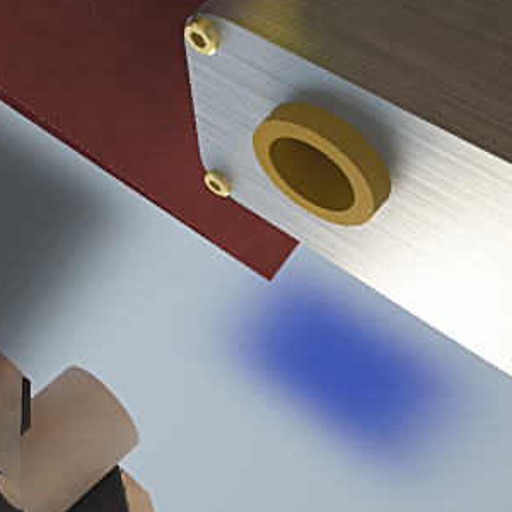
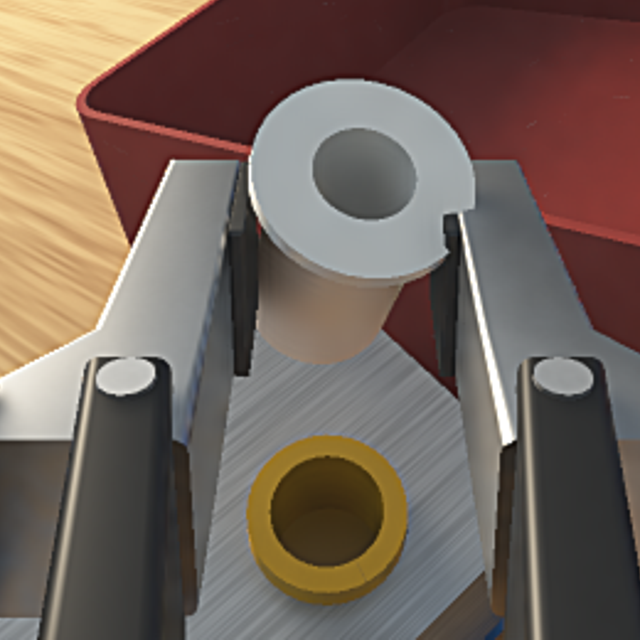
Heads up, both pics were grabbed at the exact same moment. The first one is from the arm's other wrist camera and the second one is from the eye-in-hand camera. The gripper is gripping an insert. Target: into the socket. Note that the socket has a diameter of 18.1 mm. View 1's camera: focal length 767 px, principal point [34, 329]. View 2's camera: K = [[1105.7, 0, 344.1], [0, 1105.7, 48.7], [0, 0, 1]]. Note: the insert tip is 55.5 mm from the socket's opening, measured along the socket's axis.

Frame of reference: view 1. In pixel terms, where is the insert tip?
[101, 406]

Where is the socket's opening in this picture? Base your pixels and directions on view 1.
[310, 175]

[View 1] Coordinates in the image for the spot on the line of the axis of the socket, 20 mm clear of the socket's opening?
[236, 255]

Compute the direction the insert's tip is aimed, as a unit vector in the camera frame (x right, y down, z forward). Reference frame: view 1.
[0.74, -0.60, 0.31]

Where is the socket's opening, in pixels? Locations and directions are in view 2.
[327, 509]

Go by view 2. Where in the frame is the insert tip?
[316, 295]

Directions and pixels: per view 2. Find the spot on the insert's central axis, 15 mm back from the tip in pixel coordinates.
[338, 239]

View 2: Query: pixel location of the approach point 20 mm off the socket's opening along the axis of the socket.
[325, 445]

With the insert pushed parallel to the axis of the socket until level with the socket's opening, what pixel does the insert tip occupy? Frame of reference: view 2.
[322, 504]

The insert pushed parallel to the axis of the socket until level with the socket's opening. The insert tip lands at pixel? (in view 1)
[310, 178]

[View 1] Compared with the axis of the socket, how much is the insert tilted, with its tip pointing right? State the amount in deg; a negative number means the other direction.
6

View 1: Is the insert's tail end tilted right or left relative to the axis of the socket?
Left

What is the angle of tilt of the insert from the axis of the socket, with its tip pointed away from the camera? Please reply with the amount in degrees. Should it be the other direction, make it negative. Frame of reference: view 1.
14

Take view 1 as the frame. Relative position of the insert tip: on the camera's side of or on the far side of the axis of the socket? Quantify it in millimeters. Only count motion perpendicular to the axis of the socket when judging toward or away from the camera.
1 mm to the far side

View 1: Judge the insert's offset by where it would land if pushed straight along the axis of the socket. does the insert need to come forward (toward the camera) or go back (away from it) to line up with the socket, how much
forward, 1 mm

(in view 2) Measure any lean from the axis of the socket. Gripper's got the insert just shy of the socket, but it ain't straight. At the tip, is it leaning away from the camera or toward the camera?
Away

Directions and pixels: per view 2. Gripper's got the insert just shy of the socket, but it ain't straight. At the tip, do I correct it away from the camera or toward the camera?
Toward
